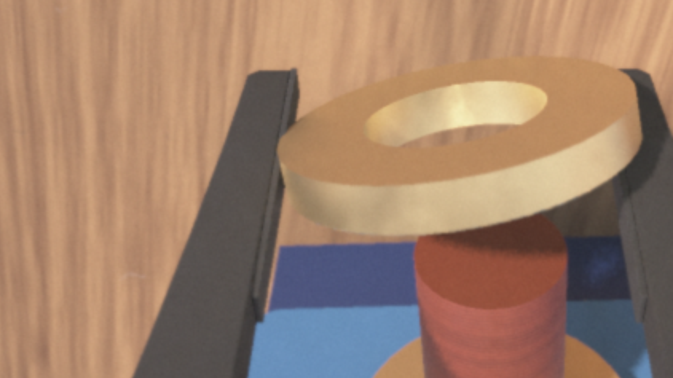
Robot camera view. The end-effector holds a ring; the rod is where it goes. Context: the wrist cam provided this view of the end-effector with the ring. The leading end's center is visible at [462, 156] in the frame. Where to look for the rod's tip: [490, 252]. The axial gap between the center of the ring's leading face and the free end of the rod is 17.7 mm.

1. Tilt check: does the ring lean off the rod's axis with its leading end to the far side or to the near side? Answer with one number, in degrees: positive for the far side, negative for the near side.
-18
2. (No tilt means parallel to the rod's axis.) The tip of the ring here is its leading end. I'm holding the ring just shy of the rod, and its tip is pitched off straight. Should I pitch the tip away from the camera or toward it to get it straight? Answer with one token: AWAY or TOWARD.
AWAY
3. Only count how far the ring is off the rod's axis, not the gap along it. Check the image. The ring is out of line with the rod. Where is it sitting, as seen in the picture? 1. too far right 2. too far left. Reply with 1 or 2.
2
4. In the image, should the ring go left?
No
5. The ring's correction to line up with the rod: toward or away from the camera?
Away
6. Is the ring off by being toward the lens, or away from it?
Toward the lens, 2.7 mm.
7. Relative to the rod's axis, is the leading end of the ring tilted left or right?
right
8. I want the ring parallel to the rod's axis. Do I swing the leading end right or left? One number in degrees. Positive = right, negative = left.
-8
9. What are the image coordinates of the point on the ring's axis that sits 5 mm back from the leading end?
[455, 116]
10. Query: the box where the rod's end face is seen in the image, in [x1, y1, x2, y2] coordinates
[414, 201, 567, 309]
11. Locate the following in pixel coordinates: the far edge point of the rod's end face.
[487, 201]
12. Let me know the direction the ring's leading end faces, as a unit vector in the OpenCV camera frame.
[0.18, 0.95, 0.26]
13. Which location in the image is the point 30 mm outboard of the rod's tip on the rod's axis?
[484, 54]
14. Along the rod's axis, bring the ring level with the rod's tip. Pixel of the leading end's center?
[467, 267]
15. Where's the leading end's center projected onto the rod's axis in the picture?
[486, 141]
